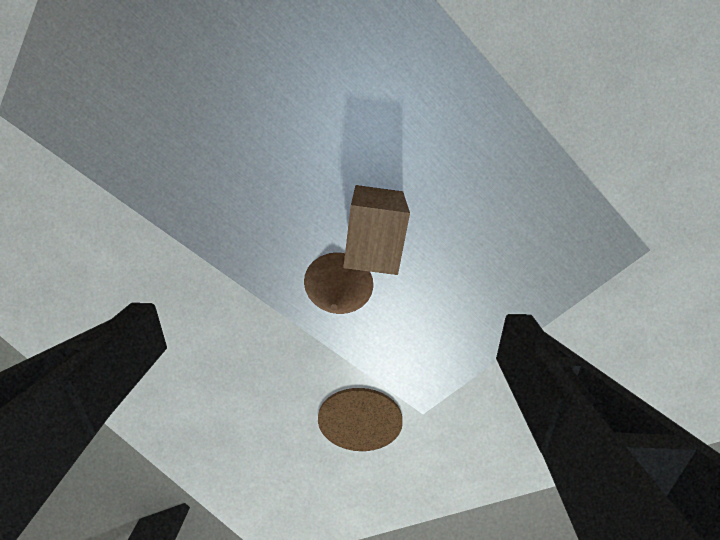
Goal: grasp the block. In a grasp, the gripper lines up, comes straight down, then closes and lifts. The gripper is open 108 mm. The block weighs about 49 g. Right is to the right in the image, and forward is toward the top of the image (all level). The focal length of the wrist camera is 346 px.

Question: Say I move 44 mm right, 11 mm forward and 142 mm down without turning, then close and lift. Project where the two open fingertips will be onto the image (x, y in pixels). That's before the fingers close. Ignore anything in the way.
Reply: [338, 192] and [500, 195]

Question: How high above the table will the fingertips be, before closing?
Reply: 22 mm

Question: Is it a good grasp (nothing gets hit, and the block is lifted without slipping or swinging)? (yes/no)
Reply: no

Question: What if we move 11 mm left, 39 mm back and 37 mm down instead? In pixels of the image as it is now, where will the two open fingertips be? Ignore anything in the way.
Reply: [203, 348] and [434, 356]

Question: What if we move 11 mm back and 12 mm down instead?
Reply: [187, 333] and [484, 342]

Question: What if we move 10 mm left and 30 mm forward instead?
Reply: [100, 239] and [481, 248]

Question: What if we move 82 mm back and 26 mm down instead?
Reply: [232, 434] and [452, 443]

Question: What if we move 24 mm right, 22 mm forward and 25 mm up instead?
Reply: [178, 312] and [667, 326]

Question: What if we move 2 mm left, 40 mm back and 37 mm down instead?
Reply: [223, 351] and [455, 359]

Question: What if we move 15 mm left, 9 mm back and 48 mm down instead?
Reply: [191, 280] and [427, 287]

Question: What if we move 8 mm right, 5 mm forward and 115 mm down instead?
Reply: [276, 211] and [452, 214]
